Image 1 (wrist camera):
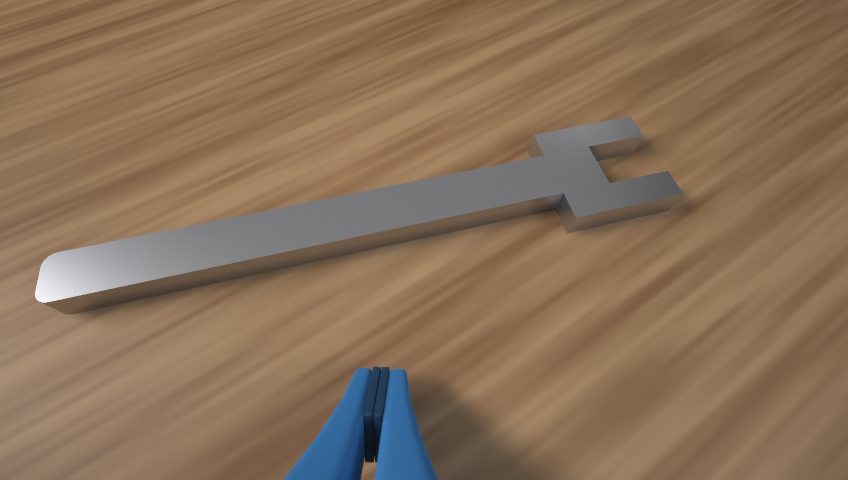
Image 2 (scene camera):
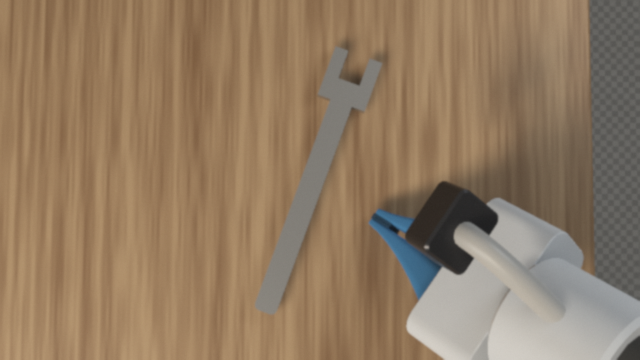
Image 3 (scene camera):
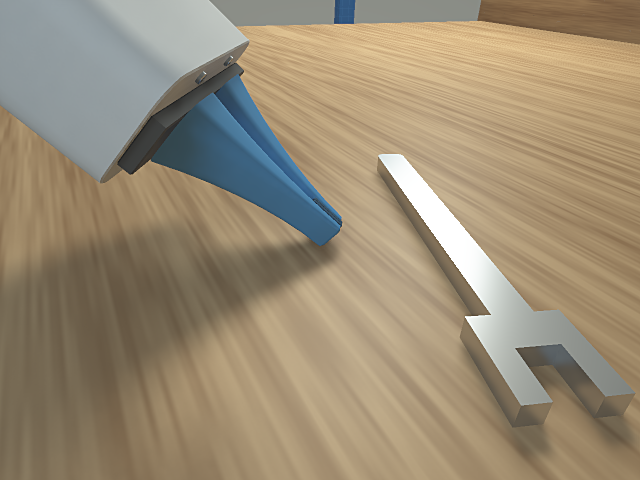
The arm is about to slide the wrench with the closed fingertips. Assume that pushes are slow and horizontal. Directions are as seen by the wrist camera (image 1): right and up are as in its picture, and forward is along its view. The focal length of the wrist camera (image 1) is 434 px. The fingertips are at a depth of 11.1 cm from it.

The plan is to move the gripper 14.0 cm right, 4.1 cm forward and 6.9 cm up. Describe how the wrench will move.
It slides along with almost no turn.
